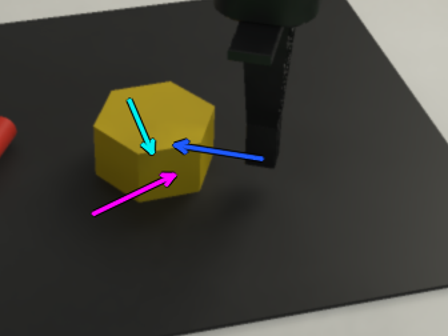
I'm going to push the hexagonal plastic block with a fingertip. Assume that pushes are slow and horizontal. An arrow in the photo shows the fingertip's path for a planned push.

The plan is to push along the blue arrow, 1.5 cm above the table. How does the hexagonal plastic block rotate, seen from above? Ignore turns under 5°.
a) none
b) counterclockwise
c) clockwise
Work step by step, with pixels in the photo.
The push goes from (261, 158) to (175, 145).
In the photo, it goes mostly left.
The center of mass is at (155, 140).
The push's line passes through the center of mass.
Pushing left, through the center of mass, slides it with almost no turn.
Answer: a
